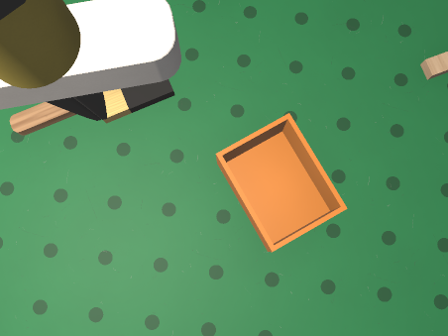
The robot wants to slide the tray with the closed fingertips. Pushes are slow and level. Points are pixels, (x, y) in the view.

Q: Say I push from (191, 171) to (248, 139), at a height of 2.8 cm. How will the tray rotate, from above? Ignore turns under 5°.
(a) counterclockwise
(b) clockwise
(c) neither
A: b

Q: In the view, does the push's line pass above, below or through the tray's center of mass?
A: Above it

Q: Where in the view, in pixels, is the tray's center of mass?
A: (277, 185)

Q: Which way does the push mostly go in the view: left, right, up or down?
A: right
